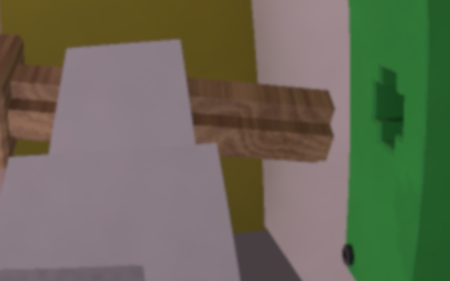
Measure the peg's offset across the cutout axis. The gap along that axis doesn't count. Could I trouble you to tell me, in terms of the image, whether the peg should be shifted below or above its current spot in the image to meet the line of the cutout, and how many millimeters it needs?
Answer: Above, 2.6 mm
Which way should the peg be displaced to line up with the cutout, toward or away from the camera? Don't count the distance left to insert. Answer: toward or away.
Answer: toward
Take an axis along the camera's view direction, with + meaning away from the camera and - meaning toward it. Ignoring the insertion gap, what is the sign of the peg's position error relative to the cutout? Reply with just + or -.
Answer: +
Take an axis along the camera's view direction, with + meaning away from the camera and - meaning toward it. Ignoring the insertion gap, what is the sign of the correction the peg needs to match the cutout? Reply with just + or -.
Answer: -
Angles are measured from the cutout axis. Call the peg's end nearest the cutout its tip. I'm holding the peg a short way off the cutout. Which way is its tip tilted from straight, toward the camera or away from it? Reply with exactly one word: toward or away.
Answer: away
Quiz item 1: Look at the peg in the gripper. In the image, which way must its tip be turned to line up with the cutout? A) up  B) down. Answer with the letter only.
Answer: A
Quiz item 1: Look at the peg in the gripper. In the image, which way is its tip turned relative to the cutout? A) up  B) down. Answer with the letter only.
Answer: B
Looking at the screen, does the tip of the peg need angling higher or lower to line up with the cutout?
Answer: Higher
